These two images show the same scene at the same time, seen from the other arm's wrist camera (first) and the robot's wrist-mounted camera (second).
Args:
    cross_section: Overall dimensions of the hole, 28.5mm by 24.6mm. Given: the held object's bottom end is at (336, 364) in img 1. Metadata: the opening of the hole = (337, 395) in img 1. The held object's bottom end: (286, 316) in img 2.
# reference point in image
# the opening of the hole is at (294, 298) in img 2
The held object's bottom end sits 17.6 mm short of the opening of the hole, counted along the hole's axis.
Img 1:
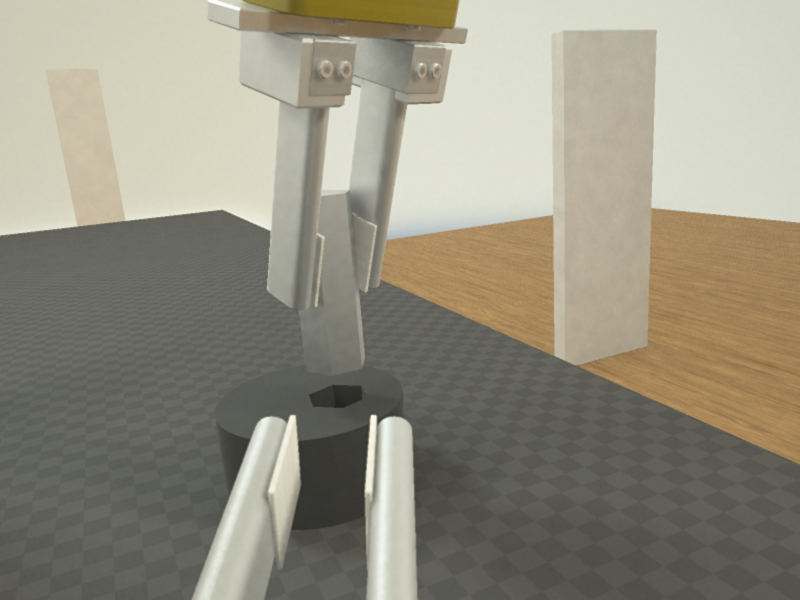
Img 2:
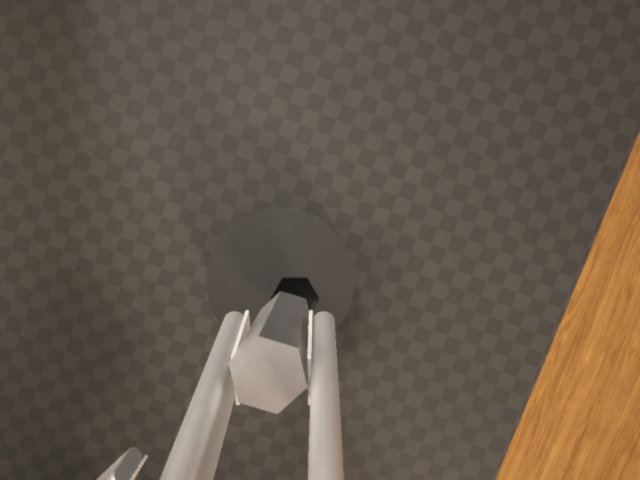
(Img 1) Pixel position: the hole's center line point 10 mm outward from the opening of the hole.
(335, 375)

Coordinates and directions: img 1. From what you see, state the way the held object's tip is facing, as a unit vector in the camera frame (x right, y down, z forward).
[0.07, 0.96, 0.26]

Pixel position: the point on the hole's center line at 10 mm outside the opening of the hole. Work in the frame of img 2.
(293, 303)

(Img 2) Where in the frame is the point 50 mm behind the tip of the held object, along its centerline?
(276, 350)

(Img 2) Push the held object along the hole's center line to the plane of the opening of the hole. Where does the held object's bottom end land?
(289, 308)

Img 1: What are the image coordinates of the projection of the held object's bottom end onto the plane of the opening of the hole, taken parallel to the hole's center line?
(340, 401)

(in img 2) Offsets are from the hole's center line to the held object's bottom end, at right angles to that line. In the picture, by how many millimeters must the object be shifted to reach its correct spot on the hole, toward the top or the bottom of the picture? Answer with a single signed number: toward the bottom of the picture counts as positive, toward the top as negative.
-5 mm

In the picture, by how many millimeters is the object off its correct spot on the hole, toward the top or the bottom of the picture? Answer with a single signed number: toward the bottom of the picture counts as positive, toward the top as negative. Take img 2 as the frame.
+5 mm

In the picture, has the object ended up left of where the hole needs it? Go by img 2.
Yes

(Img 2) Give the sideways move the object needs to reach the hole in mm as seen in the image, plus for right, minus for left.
+3 mm

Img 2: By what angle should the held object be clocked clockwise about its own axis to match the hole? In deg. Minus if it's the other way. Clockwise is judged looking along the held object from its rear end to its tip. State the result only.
-17.2

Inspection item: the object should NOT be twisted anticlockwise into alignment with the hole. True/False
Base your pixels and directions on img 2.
False
